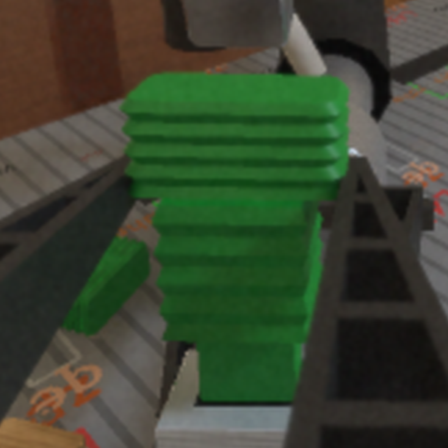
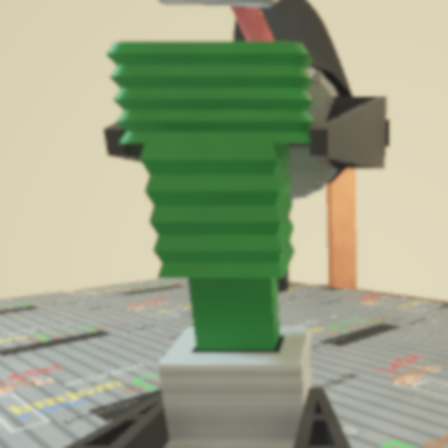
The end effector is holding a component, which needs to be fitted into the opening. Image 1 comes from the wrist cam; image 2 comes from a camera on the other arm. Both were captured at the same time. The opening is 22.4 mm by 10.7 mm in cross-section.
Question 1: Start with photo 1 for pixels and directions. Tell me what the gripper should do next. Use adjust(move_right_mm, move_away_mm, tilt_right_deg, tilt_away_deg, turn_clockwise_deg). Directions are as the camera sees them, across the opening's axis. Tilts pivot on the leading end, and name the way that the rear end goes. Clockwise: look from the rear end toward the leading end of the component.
adjust(0.0, 0.0, 0, 0, 0)
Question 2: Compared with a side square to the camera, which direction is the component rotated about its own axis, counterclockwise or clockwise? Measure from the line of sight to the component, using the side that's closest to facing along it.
clockwise
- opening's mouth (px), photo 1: (252, 386)
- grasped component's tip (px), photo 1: (252, 386)
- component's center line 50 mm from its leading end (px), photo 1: (243, 193)
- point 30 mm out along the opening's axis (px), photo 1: (247, 275)
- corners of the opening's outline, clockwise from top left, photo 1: (210, 370), (303, 371), (297, 404), (198, 403)
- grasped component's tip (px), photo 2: (239, 343)
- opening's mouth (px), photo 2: (239, 343)
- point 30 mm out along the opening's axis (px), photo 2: (230, 238)
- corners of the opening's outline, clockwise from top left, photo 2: (205, 336), (281, 336), (276, 351), (194, 351)
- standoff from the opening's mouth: 0 mm
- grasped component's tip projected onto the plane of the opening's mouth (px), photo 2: (239, 343)
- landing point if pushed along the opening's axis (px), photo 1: (252, 386)
